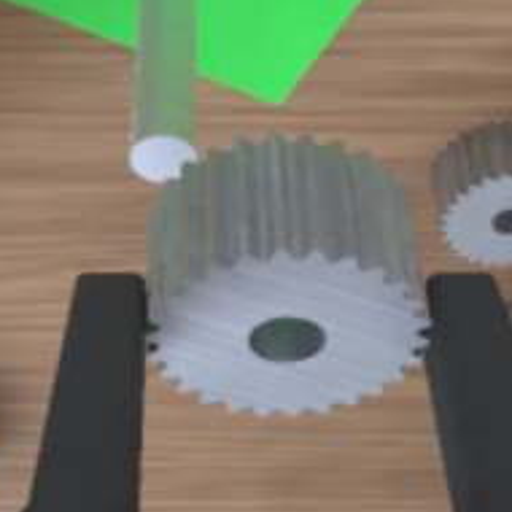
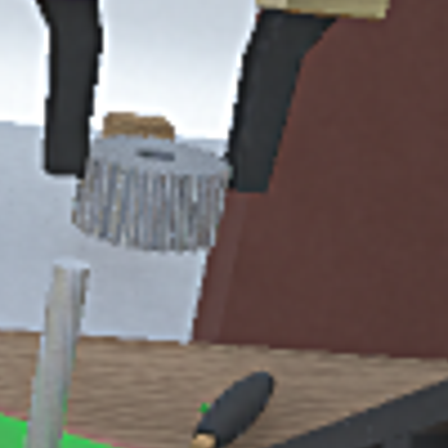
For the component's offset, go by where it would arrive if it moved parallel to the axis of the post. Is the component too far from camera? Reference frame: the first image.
Yes
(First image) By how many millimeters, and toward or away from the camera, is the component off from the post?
1.3 mm away from the camera.
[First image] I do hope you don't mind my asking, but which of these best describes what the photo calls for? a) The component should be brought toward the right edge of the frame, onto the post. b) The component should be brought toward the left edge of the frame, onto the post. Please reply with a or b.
b
